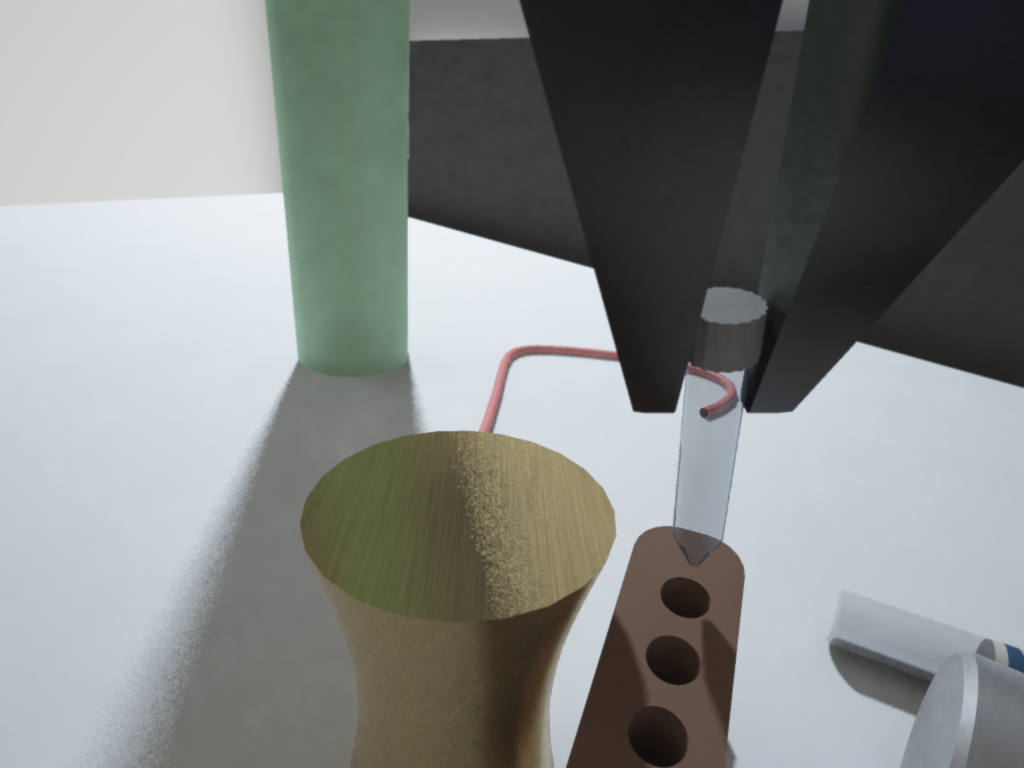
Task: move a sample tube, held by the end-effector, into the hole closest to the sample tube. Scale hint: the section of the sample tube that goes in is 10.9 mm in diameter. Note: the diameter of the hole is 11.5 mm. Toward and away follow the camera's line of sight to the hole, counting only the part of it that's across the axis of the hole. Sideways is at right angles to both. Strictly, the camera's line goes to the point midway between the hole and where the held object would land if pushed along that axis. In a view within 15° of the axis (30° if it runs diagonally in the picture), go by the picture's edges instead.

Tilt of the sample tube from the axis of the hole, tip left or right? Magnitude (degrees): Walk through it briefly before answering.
Tip at x=694, y=562
50 mm back along its center line: x=715, y=383
If it were straight, that would be at x=738, y=381
The difference has a component of 21.8 px left
At about 5.7 px/mm, that's 21.8 / 5.7 = 3.8 mm
Its tail end leans asin(3.8 / 50) = 4° that way, so its tip points right
Final answer: 4 degrees right
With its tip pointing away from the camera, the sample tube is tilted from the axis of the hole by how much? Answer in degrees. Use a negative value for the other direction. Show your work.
Tip at x=694, y=562
50 mm back along its center line: x=715, y=383
If it were straight, that would be at x=738, y=381
The difference has a component of 5.5 px toward the camera
At about 2.85 px/mm, that's 5.5 / 2.85 = 1.9 mm
Its tail end leans asin(1.9 / 50) = 2° that way, so its tip points away from the camera
Final answer: 2
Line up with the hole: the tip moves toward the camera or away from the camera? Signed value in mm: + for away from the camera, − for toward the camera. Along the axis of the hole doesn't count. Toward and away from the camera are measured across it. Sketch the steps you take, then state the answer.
Tip at x=694, y=562, hole at x=685, y=597
Gap along the axis ≈ 8.2 mm
Pushed straight in, it lands at x=688, y=584
Its miss has a component of 12.6 px away from the camera
Scale that way ≈ 3.34 px/mm
Offset = 12.6 / 3.34 = 3.8 mm
Final answer: -3.8
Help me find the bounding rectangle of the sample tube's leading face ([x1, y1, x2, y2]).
[687, 557, 700, 566]
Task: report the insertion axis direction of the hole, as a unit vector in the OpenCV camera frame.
[0.00, 0.83, 0.56]
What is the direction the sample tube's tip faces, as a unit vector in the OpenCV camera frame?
[0.09, 0.82, 0.57]
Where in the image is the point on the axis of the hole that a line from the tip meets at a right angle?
x=691, y=574
